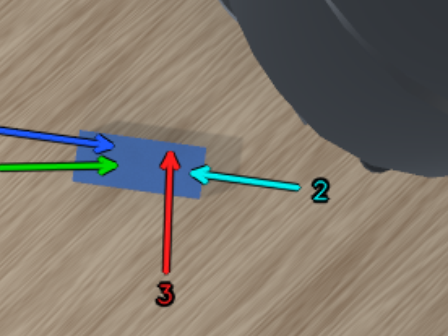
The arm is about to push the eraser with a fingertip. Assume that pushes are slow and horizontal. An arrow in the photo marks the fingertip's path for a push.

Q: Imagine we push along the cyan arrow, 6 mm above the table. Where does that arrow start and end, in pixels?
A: From (297, 187) to (193, 173)

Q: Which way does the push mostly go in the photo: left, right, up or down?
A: left

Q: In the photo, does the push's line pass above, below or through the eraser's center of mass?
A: Through it

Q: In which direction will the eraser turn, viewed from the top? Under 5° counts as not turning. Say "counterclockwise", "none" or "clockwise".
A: none
